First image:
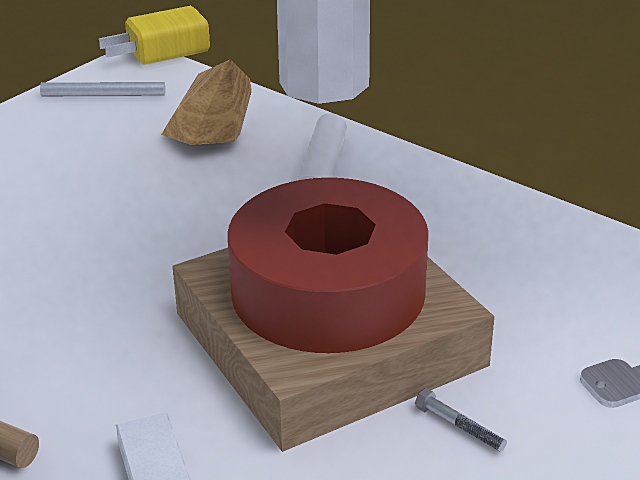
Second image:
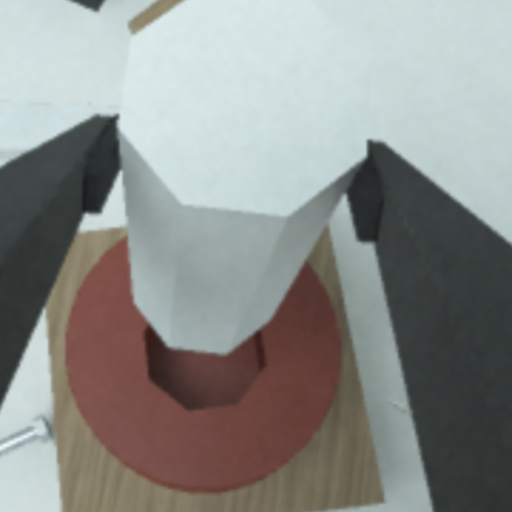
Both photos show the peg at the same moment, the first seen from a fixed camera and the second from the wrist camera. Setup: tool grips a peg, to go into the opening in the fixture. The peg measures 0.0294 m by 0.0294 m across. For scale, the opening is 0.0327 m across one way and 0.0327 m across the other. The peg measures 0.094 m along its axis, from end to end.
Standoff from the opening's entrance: 62 mm
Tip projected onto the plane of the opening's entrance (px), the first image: (325,229)

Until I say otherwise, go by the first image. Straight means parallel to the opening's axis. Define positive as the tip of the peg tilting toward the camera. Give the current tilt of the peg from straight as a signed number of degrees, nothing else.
3

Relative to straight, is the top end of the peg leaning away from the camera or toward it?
It leans 3 degrees away from the camera.
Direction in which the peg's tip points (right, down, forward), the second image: [0.01, 0.35, 0.93]
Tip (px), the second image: (204,283)
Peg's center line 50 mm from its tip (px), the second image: (220,210)

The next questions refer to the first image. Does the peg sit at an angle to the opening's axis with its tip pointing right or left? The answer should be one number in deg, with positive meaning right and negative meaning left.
0
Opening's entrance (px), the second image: (204,348)

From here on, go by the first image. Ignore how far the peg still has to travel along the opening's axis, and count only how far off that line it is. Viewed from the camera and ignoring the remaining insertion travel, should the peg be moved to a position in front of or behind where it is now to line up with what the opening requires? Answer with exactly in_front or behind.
behind
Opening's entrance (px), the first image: (330,228)
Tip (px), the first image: (324,84)
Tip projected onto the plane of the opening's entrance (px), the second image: (203,340)

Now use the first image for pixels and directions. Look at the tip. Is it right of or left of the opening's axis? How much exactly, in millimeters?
Left, 2 mm

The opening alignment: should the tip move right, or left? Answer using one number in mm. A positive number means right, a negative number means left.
2
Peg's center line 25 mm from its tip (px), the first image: (323,16)
